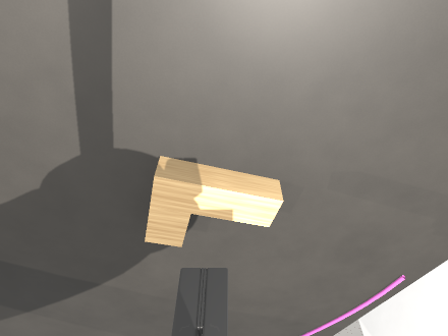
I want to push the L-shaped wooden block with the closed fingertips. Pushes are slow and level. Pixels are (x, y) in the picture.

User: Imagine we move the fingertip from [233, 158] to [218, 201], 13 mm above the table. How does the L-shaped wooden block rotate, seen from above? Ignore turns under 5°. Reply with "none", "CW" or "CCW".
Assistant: CW
